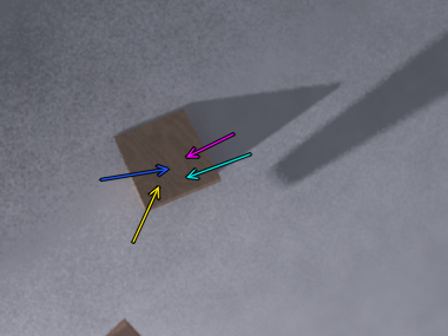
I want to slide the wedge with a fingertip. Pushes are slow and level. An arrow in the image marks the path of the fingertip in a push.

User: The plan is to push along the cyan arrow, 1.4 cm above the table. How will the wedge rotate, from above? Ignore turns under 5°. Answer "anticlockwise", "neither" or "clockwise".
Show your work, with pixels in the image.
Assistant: The push goes from (250, 154) to (187, 177).
In the image, it goes mostly left.
The center of mass is at (168, 168).
The push's line passes below the center of mass.
Pushing left, below the center of mass, turns it clockwise.
Answer: clockwise
